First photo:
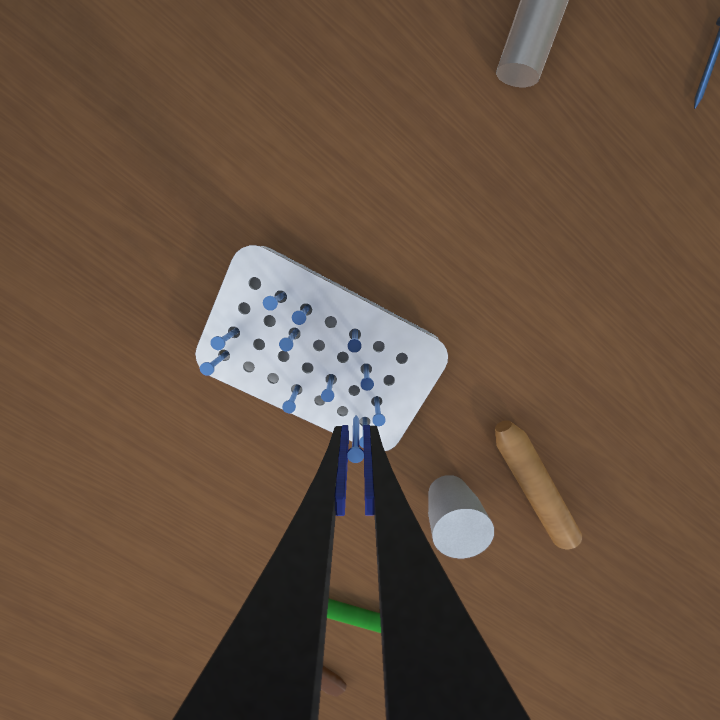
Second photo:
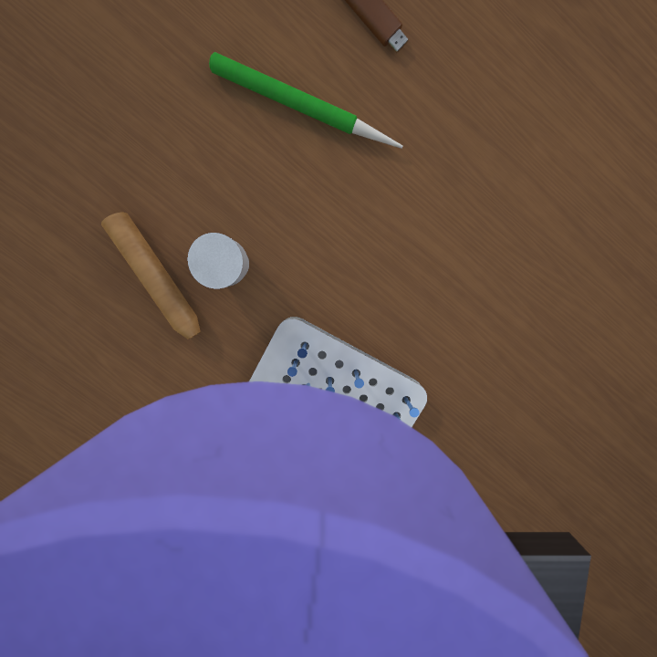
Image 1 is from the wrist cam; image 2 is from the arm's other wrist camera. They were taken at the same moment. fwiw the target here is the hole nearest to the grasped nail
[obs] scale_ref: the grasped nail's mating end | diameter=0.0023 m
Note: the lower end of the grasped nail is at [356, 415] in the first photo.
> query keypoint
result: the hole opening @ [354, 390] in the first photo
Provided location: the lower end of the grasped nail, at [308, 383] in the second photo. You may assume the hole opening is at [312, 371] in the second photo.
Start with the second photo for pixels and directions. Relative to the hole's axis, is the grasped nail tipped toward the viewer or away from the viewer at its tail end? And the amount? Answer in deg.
Unclear from this view: probably between 5° toward and 27° away. A closer look or another angle would help.

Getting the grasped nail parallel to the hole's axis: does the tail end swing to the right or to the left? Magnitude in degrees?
Can't tell exactly from this view: somewhere between 18° left and 13° right. A closer look or another angle would help.

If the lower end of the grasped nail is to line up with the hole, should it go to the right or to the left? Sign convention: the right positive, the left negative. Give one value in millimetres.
1
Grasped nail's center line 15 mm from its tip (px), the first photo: [355, 435]
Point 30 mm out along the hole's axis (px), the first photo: [353, 423]
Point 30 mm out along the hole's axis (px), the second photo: [309, 389]
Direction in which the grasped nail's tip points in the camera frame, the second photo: [0.00, -0.15, 0.99]
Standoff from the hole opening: 22 mm
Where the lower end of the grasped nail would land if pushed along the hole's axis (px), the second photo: [311, 370]
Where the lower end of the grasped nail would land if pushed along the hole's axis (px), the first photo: [356, 392]
